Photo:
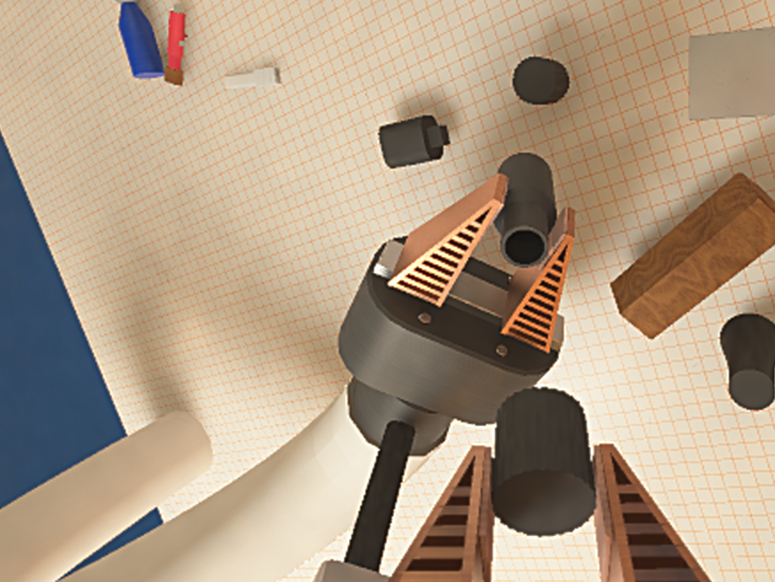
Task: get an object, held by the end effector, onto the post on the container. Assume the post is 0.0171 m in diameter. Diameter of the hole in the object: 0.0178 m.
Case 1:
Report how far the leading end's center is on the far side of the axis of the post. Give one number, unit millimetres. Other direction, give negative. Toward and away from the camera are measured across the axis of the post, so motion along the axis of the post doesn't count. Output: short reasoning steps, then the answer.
Leading end at (540, 419), post at (524, 247)
Gap along the axis ≈ 66.6 mm
Pushed straight on, it lands at (535, 276)
Its miss has a component of 29.5 px away from the camera
Scale that way ≈ 2.44 px/mm
Offset = 29.5 / 2.44 = 12.1 mm
Answer: +12.1
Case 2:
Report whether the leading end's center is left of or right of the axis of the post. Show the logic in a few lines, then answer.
Leading end at (540, 419), post at (524, 247)
Gap along the axis ≈ 66.6 mm
Pushed straight on, it lands at (535, 276)
Its miss has a component of 10.8 px right
Scale that way ≈ 2.83 px/mm
Offset = 10.8 / 2.83 = 3.8 mm
Answer: right
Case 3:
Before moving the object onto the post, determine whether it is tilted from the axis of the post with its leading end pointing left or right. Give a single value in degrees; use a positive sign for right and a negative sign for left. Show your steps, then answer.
Leading end at (540, 419)
20 mm back along its center line: (543, 492)
If it were straight, that would be at (543, 491)
The difference has a component of 0.0 px right
At about 4.62 px/mm, that's 0.0 / 4.62 = 0.0 mm
Its rear end leans asin(0.0 / 20) = 0° that way
Answer: 0
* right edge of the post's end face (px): (549, 246)
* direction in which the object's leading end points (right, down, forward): [0.01, -0.47, 0.88]
